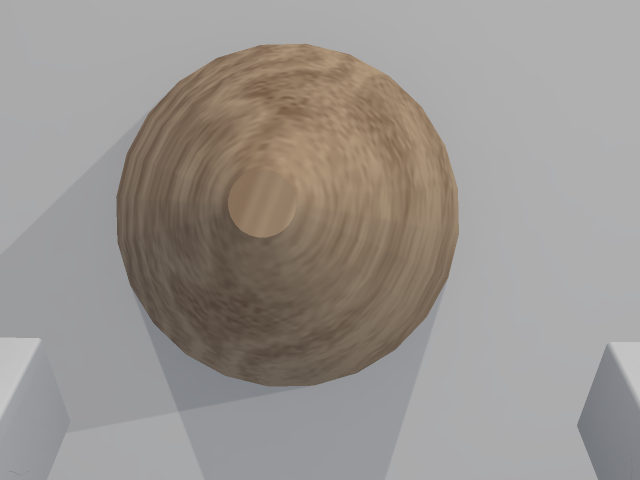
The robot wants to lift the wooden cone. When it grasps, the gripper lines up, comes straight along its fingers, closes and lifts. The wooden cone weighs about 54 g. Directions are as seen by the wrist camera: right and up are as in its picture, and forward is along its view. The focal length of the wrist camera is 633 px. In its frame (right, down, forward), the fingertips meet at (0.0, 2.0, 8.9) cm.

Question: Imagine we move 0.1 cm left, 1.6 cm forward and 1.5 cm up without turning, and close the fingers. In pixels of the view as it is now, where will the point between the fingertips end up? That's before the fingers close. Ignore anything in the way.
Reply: (319, 271)

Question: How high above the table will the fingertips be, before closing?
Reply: 3.2 cm

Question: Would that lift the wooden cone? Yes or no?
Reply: No

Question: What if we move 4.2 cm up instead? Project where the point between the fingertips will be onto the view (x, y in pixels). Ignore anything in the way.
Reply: (323, 83)

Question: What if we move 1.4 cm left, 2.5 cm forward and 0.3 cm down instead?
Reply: (246, 371)

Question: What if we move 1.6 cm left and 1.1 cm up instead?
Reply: (212, 306)
